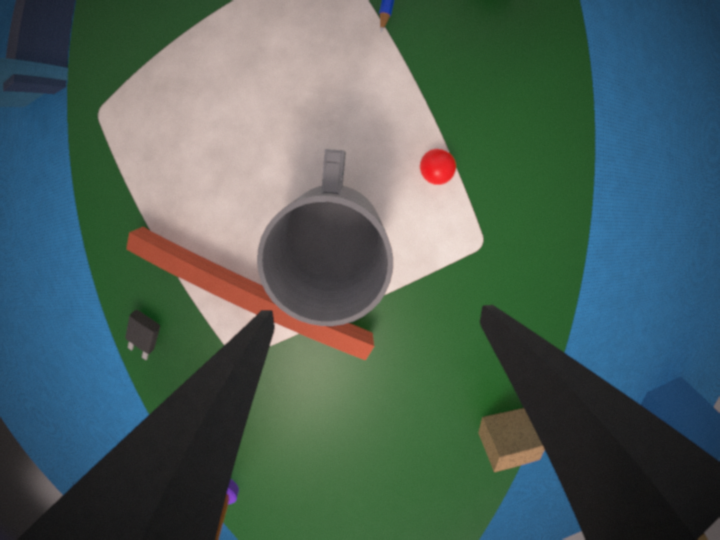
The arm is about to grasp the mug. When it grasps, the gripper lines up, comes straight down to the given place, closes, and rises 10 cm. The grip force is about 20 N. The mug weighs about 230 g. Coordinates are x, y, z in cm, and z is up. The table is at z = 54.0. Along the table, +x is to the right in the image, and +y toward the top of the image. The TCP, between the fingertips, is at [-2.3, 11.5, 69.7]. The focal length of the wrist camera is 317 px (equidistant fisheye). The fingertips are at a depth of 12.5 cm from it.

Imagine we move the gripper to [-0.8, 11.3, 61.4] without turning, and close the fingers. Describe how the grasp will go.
It's held firmly, and lifts cleanly.

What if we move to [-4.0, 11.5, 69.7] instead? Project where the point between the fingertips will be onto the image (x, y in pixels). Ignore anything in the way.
[337, 318]

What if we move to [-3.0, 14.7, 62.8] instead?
[358, 210]
